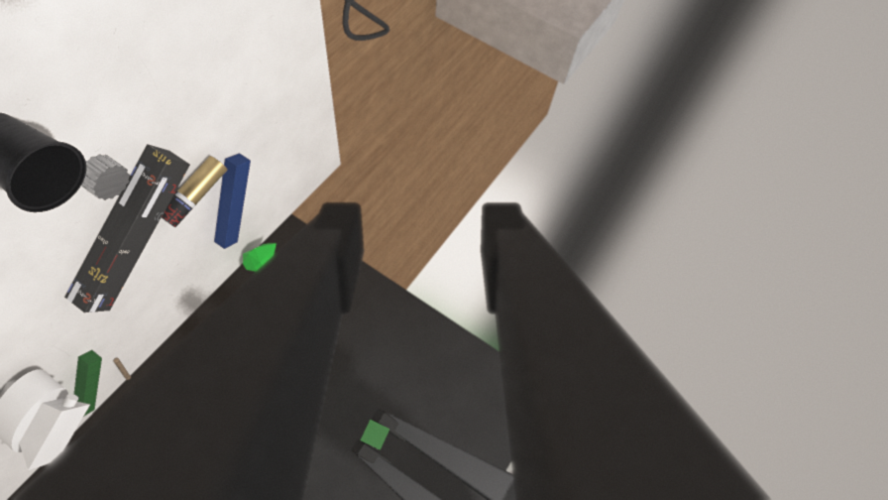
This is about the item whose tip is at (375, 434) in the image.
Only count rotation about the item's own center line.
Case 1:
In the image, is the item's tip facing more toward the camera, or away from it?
Toward
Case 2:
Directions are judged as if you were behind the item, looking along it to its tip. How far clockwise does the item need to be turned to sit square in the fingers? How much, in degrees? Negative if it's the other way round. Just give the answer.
-8
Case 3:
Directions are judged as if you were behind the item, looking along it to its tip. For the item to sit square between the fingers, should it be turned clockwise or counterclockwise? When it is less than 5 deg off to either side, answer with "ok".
Counterclockwise
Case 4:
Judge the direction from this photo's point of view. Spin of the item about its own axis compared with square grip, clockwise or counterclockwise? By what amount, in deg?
Counterclockwise, 8 deg
